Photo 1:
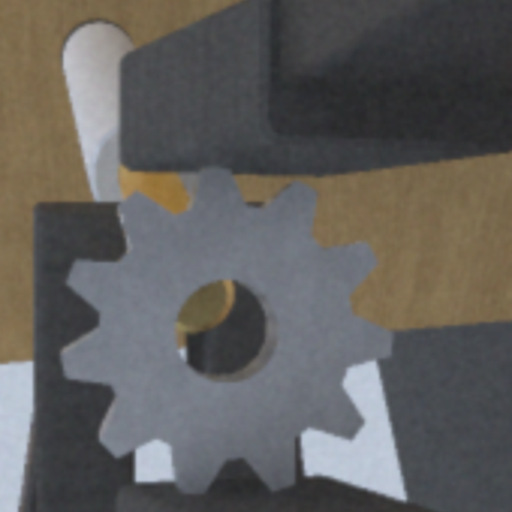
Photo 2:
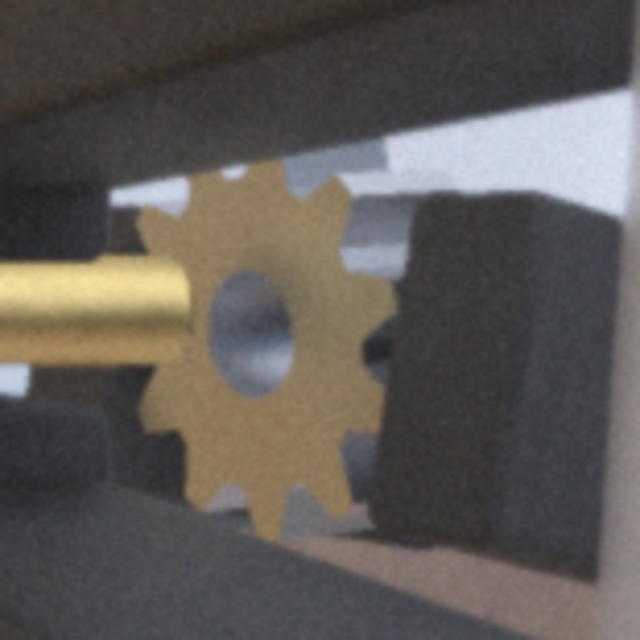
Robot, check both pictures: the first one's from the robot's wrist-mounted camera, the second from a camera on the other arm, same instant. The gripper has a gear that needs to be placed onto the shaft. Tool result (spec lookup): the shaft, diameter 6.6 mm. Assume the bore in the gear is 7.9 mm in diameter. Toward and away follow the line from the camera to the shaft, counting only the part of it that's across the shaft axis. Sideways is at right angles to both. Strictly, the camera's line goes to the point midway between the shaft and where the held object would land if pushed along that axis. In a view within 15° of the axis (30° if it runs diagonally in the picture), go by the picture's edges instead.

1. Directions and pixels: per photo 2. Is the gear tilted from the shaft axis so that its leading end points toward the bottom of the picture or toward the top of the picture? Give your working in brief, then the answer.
Leading end at (249, 334)
10 mm back along its center line: (373, 322)
If it were straight, that would be at (399, 333)
The difference has a component of 10.3 px toward the top of the picture
At about 15.95 px/mm, that's 10.3 / 15.95 = 0.6 mm
Its tail end leans asin(0.6 / 10) = 3° that way, so its leading end points toward the bottom of the picture
Answer: Down
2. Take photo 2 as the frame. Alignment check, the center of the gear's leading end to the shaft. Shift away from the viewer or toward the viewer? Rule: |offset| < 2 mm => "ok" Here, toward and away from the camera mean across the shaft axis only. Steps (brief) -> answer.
Photo 2: leading end at (249, 334), shaft at (178, 309)
Photo 1: leading end at (218, 327), shaft at (195, 296)
Let g be the gap along the axis, d the offset away from photo 2's camera, and s the offset downward in photo 2
s ≈ 1.5 mm
In photo 2 it looks 4.2 mm out along the axis: 0.92 g - 0.4 d = 4.2
In photo 1 it looks 3.0 mm out along the axis: 0.3 g - 0.86 d + 0.41 s = 3.0
Solving: g = 4.0 mm, d = -1.4 mm
Answer: ok
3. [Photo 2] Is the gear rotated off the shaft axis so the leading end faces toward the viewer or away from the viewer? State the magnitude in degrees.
15° toward
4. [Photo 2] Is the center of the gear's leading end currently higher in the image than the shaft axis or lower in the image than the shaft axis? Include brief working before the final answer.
Leading end at (249, 334), shaft at (178, 309)
Gap along the axis ≈ 4.0 mm
Pushed straight on, it lands at (187, 335)
Its miss has a component of 25.2 px toward the bottom of the picture
Scale that way ≈ 16.32 px/mm
Offset = 25.2 / 16.32 = 1.5 mm
Answer: Lower
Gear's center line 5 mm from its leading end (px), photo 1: (223, 329)
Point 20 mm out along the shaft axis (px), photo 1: (227, 374)
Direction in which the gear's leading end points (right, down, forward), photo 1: [-0.05, 0.00, 1.00]
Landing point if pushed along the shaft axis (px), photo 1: (212, 313)
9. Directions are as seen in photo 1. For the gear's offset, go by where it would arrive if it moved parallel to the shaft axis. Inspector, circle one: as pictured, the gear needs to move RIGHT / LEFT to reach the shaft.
Left
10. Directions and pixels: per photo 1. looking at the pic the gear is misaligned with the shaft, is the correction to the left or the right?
to the left
